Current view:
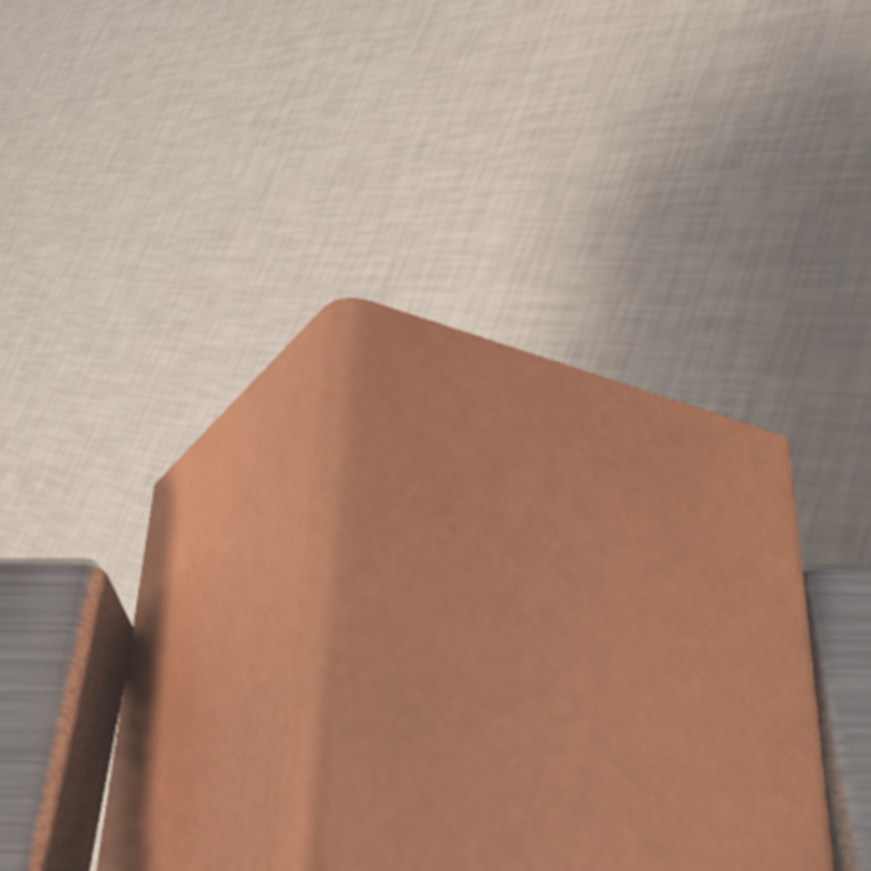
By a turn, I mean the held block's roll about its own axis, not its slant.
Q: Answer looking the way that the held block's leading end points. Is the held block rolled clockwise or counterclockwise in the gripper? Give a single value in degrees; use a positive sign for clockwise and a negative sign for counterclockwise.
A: +30
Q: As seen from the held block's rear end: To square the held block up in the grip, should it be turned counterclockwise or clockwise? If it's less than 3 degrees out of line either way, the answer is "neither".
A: counterclockwise
